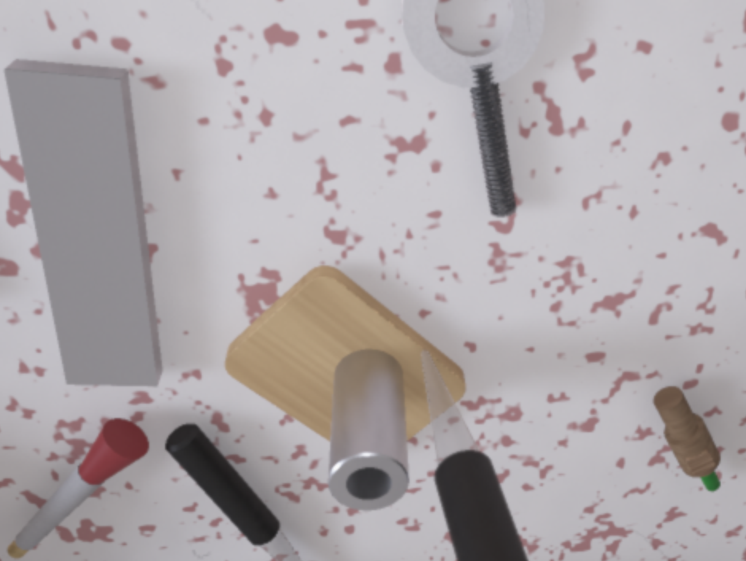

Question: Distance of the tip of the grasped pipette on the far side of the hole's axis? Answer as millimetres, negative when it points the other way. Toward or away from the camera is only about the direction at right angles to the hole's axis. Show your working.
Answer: Tip at (424, 353), hole at (368, 483)
Gap along the axis ≈ 1.0 mm
Pushed straight in, it lands at (424, 349)
Its miss has a component of 130.4 px nearer to the camera
Scale that way ≈ 3.96 px/mm
Offset = 130.4 / 3.96 = 32.9 mm
So: -32.9
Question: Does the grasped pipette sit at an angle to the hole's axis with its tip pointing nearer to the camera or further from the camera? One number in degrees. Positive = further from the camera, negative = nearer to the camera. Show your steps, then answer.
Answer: Tip at (424, 353)
30 mm back along its center line: (461, 466)
If it were straight, that would be at (435, 470)
The difference has a component of 1.0 px nearer to the camera
At about 4.8 px/mm, that's 1.0 / 4.8 = 0.2 mm
Its tail end leans asin(0.2 / 30) = 0° that way
So: 0
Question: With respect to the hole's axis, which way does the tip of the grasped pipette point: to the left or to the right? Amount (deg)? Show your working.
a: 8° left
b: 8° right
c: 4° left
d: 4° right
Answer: Tip at (424, 353)
30 mm back along its center line: (461, 466)
If it were straight, that would be at (435, 470)
The difference has a component of 26.2 px to the right
At about 6.6 px/mm, that's 26.2 / 6.6 = 4.0 mm
Its tail end leans asin(4.0 / 30) = 8° that way, so its tip points to the left
So: a
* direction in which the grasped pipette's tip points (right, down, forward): [-0.26, -0.55, 0.80]
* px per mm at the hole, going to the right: 5.0
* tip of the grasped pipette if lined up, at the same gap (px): (368, 487)
